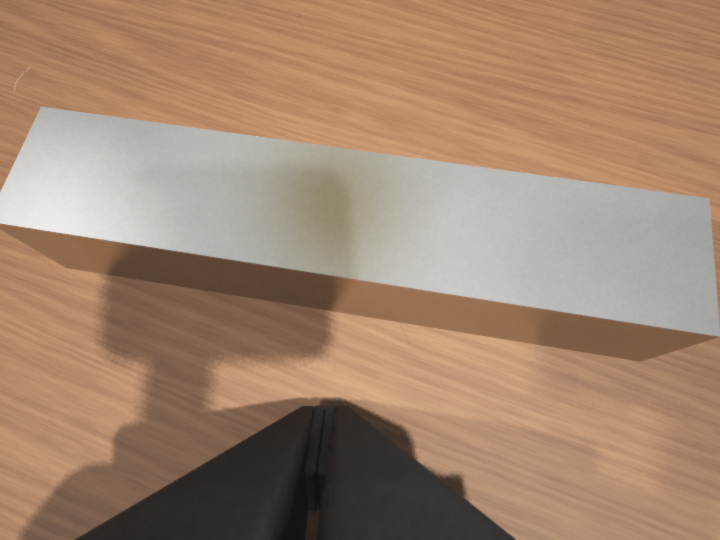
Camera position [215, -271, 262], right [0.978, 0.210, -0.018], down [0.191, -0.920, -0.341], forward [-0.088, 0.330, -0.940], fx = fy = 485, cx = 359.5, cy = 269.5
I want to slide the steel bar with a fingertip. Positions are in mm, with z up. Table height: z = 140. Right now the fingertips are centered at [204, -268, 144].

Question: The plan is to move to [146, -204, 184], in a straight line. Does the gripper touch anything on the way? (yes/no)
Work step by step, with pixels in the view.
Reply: Path of the gripper's tip: [325, 421] to [112, 43]
Height above the table: 4 mm to 44 mm
After 34 mm, a finger hits the steel bar at [273, 274].
Answer: yes
